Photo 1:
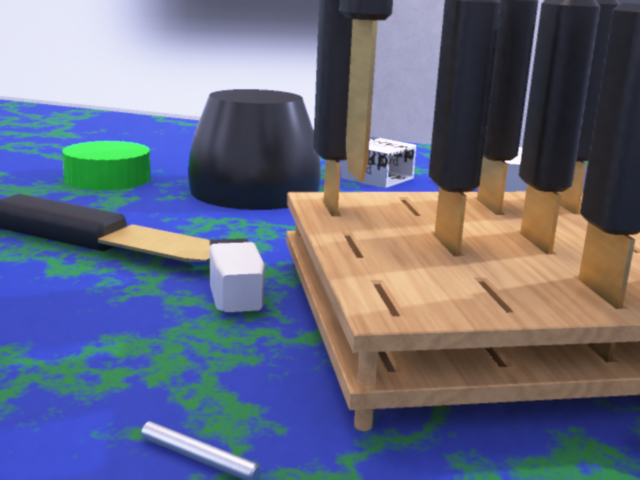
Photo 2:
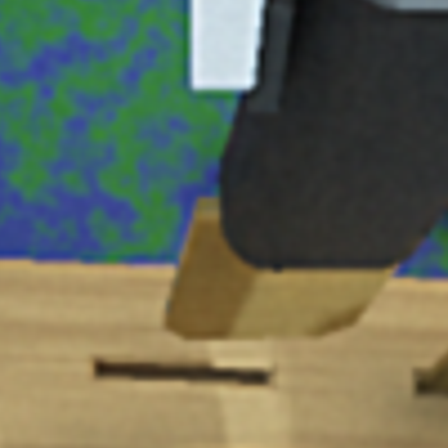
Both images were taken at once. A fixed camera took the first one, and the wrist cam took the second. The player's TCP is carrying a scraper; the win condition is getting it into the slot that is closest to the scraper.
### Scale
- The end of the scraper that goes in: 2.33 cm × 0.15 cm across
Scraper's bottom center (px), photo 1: (355, 176)
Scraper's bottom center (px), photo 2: (250, 336)
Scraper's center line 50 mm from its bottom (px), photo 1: (364, 23)
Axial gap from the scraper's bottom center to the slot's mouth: 22 mm
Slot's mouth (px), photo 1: (354, 244)

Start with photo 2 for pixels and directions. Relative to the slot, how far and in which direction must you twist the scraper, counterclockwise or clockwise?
Twist it 3.1° clockwise.

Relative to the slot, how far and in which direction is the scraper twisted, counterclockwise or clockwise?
It's twisted 3.1° counterclockwise.
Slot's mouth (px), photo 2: (183, 371)
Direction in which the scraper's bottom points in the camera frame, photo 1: [-0.04, 0.94, 0.33]
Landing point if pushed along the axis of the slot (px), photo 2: (230, 376)
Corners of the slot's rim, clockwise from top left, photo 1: (343, 233), (350, 233), (365, 257), (358, 257)
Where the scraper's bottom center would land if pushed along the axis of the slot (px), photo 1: (351, 238)
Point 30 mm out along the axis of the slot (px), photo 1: (359, 158)
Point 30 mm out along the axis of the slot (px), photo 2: (205, 314)
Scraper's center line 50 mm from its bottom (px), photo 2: (316, 208)
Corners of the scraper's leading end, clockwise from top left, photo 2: (184, 334), (316, 332), (316, 338), (184, 340)

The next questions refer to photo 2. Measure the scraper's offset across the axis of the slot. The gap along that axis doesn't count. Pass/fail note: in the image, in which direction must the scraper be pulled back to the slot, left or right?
Left

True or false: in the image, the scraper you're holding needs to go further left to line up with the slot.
True
